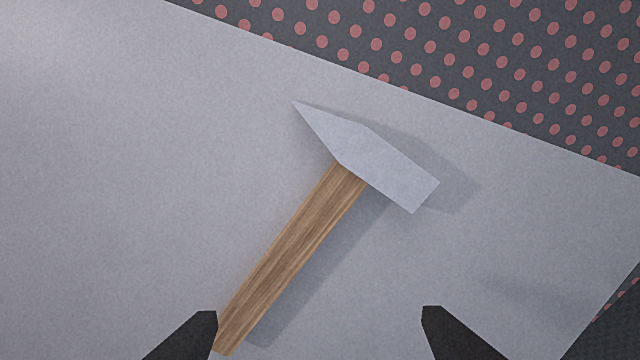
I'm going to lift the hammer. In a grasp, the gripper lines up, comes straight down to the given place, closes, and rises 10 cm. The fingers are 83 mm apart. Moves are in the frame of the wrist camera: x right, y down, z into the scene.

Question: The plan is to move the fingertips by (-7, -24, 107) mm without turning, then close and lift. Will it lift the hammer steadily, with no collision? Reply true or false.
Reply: false
